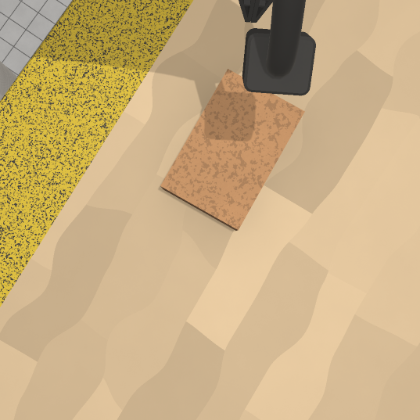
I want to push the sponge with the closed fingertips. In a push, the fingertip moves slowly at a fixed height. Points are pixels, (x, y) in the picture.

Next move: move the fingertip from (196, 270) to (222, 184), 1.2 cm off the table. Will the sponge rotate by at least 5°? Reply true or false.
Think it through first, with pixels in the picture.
In the picture, it goes mostly up.
The center of mass is at (232, 151).
The push's line passes through the center of mass.
Pushing up, through the center of mass, slides it with almost no turn.
Answer: false
